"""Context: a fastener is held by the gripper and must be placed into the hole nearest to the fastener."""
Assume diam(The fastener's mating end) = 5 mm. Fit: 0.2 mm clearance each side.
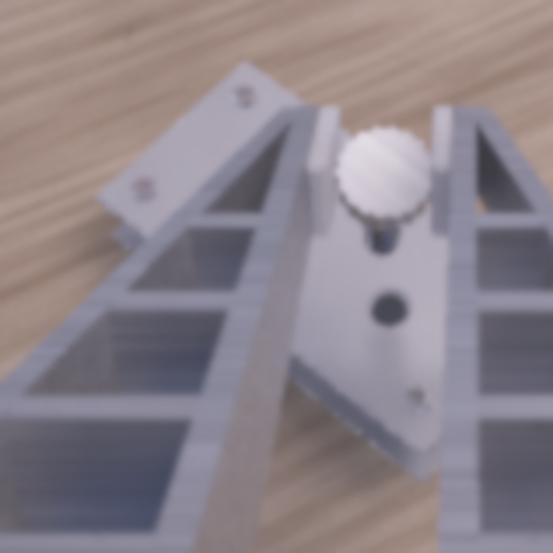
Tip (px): (381, 240)
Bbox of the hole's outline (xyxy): [370, 290, 407, 324]
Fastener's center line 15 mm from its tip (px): (384, 195)
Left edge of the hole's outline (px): (370, 308)
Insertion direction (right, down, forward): [-0.03, 0.53, 0.85]
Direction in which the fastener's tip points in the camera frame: [-0.09, 0.44, 0.89]
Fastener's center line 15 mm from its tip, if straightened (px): (378, 185)
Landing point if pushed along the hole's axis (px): (384, 293)
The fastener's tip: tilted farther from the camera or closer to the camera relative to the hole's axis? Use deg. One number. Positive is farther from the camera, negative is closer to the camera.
6.0
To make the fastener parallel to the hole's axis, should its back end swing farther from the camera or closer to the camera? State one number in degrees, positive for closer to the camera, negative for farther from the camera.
-6.0
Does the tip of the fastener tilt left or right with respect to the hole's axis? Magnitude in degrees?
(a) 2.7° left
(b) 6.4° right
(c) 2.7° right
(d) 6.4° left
a
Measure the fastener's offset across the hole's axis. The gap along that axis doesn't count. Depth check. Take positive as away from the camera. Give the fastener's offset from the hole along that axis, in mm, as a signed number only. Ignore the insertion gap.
+2.4
